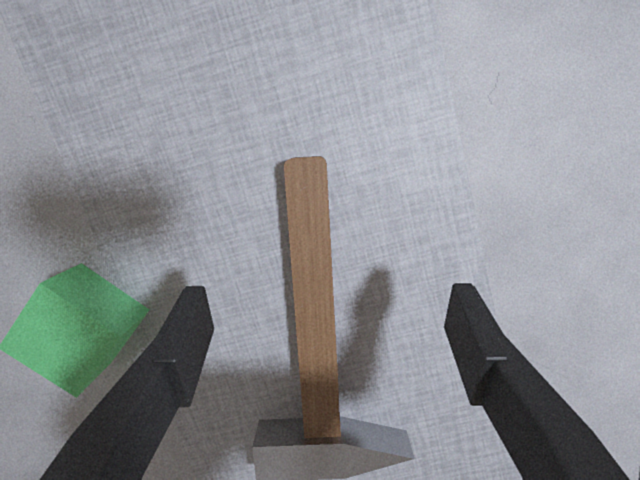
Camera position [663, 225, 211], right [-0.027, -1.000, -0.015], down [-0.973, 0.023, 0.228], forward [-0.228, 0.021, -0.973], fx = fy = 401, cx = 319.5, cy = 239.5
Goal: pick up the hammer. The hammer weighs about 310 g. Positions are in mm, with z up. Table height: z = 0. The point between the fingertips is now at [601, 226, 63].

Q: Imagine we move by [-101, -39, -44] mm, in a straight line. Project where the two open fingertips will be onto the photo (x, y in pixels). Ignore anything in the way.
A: [318, 444] and [486, 444]

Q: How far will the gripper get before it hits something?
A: About 101 mm

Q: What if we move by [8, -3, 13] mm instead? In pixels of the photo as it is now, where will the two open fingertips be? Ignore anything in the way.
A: [205, 302] and [467, 300]

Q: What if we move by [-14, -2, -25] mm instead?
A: [232, 314] and [434, 313]

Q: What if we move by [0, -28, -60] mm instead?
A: [293, 263] and [466, 261]

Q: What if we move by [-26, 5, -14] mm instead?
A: [213, 351] and [424, 350]

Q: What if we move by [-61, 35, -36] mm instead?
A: [173, 391] and [353, 390]

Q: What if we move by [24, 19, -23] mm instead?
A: [176, 236] and [389, 233]
